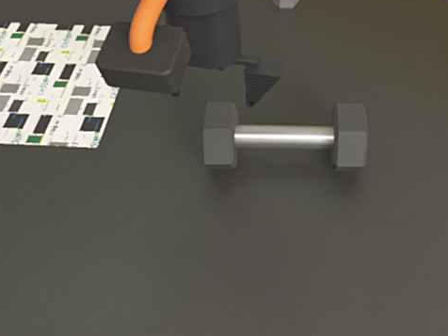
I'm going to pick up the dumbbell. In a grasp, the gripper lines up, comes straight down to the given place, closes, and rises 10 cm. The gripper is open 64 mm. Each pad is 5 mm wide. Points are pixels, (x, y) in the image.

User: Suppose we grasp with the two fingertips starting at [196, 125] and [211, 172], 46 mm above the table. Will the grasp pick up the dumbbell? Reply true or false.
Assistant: false
